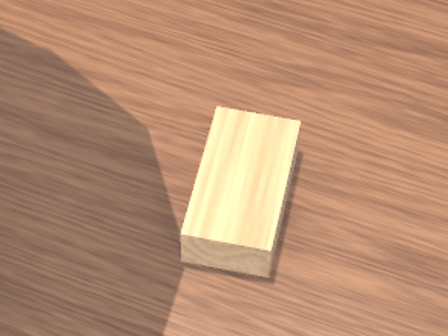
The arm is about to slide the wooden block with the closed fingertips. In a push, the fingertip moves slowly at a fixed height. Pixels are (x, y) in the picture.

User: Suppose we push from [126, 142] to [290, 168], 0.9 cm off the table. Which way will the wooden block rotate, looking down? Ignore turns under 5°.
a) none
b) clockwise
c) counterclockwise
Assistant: b
